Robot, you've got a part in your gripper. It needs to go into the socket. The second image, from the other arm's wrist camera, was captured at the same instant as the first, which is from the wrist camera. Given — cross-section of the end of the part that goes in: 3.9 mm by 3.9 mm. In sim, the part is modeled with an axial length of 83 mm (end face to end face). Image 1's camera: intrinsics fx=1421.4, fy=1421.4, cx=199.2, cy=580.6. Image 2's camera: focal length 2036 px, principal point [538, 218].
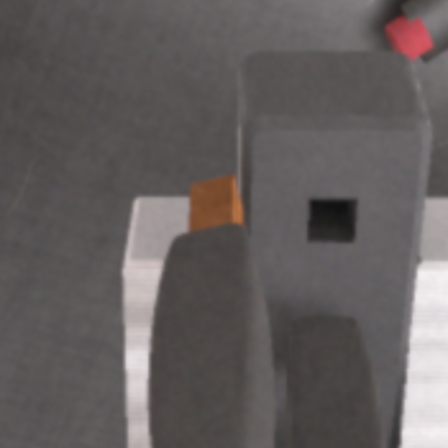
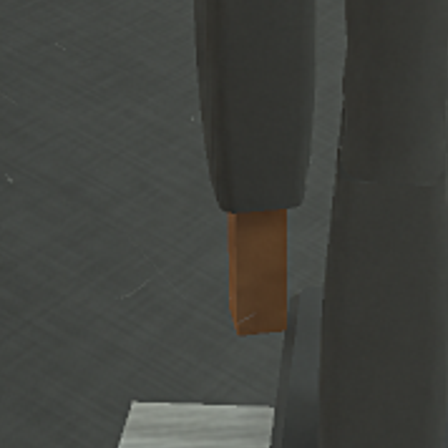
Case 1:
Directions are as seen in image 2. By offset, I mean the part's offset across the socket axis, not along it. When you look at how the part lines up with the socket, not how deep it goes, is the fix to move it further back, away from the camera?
No
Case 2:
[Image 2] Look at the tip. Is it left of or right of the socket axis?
Left
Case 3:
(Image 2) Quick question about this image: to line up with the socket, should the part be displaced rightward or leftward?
It should be displaced rightward.
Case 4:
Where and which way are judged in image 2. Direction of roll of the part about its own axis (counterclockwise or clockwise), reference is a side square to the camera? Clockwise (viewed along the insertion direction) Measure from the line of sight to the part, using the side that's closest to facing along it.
Counterclockwise
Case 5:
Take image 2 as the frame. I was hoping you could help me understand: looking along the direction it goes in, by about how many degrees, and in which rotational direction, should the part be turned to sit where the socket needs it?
14.5° clockwise
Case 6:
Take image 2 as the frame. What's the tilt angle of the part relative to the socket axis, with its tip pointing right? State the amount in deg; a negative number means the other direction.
0.6
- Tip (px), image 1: [217, 198]
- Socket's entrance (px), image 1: [331, 220]
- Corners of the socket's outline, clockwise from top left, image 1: [309, 198], [357, 198], [354, 242], [306, 242]
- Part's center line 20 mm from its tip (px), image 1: [214, 312]
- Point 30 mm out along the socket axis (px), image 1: [356, 405]
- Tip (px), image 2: [257, 320]
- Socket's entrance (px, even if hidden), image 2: [387, 346]
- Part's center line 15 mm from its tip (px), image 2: [256, 155]
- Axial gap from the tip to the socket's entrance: 0 mm
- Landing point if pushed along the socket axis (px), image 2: [257, 325]
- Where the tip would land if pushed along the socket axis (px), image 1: [217, 196]
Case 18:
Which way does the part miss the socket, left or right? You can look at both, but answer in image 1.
left
